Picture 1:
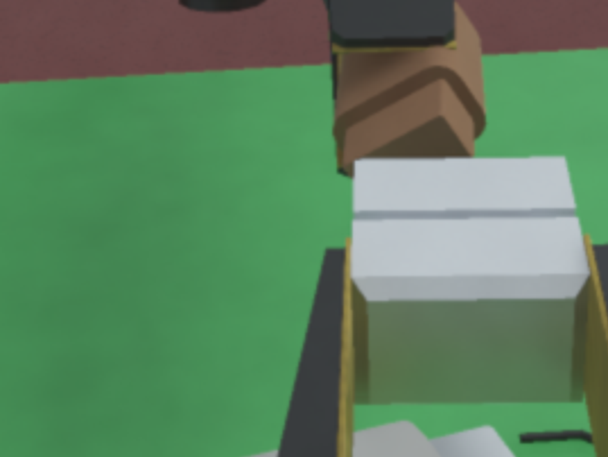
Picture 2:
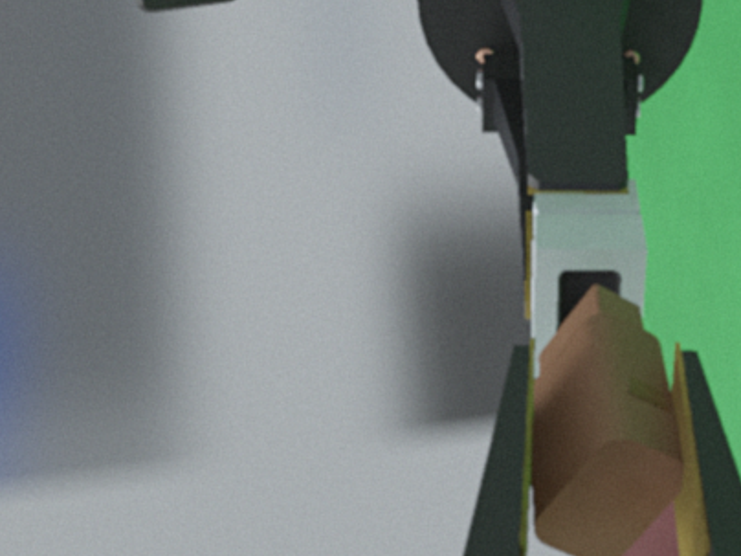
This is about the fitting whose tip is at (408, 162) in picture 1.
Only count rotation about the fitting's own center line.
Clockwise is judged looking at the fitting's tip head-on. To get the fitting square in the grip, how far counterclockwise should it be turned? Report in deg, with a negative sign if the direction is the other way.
-32

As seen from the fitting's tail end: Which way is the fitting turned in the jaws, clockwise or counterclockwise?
Clockwise

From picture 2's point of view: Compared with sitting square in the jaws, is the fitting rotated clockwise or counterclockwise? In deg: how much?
Clockwise, 32°
